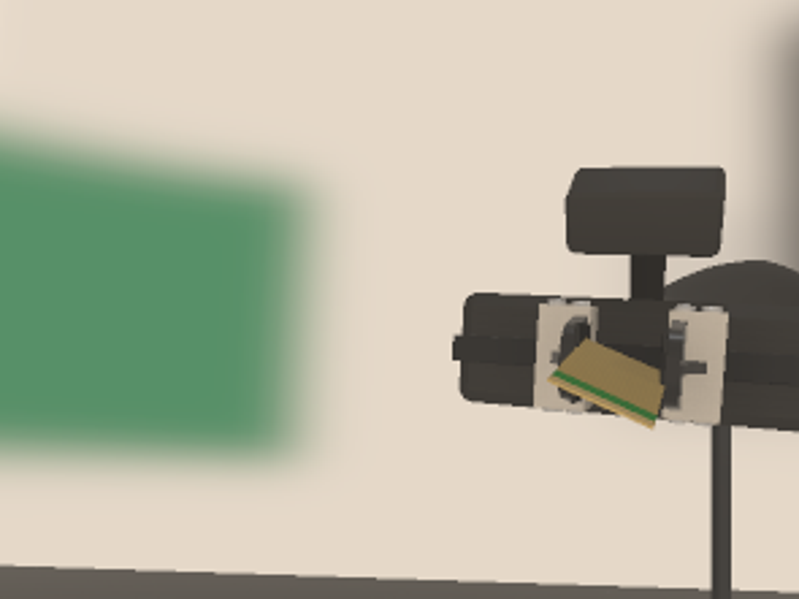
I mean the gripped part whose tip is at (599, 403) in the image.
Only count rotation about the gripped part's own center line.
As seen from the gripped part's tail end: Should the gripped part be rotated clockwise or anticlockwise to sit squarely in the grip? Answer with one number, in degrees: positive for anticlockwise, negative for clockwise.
-21
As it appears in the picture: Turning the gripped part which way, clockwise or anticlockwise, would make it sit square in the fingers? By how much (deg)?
21° anticlockwise
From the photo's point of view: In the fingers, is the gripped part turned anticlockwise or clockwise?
clockwise
